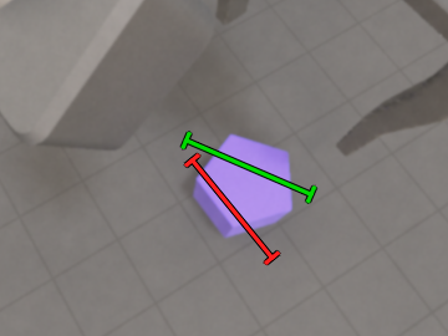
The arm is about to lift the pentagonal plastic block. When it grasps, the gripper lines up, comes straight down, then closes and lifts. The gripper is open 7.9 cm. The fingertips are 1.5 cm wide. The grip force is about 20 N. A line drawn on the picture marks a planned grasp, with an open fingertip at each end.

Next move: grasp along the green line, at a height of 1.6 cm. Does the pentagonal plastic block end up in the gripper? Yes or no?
Yes
